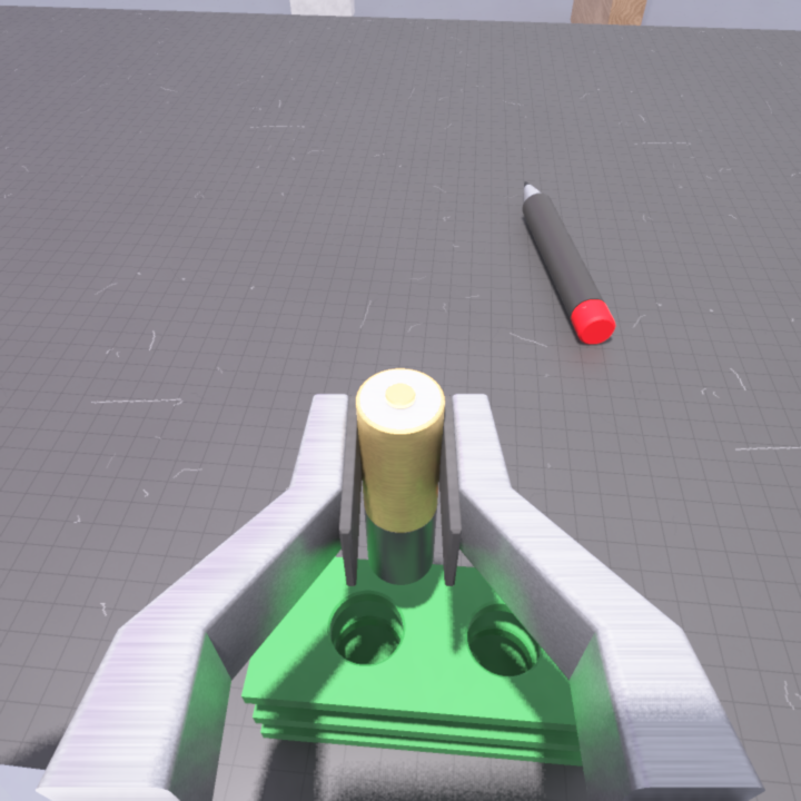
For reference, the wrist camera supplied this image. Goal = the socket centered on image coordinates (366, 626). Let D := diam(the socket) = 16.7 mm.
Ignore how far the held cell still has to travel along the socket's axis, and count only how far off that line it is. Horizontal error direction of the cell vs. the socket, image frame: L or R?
R
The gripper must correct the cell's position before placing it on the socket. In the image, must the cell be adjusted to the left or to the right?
To the left
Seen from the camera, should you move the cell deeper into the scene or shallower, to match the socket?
Shallower
